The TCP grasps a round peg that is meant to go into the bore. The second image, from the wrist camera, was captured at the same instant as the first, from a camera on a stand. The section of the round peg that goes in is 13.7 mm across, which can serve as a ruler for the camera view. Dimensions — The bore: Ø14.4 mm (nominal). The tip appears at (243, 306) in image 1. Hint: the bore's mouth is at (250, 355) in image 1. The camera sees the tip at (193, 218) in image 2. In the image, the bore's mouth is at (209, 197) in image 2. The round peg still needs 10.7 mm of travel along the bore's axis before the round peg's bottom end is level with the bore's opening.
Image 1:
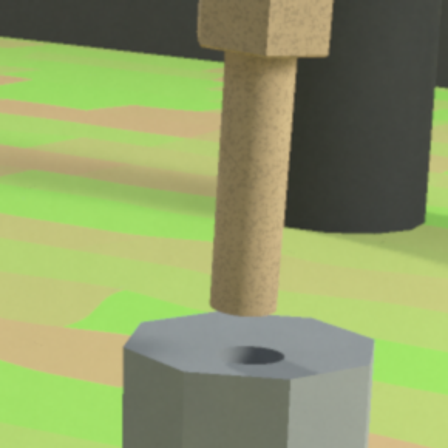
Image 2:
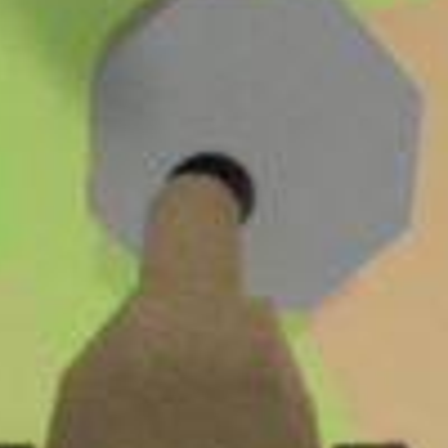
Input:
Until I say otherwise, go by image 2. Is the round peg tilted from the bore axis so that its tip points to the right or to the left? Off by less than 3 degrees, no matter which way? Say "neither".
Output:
neither

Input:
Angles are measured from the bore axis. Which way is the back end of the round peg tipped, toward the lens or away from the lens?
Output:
Away from the lens
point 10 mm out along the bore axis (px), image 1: (251, 307)
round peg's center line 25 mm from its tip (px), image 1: (251, 184)
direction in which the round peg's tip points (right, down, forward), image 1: [-0.10, 0.90, 0.42]
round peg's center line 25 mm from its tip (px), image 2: (191, 288)
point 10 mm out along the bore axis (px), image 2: (210, 215)
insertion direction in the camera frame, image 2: [0.00, -0.30, 0.95]
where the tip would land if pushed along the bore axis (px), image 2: (192, 198)
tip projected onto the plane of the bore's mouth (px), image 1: (241, 357)

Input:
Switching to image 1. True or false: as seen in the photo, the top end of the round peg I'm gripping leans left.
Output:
False

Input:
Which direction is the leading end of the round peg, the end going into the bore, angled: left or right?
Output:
left
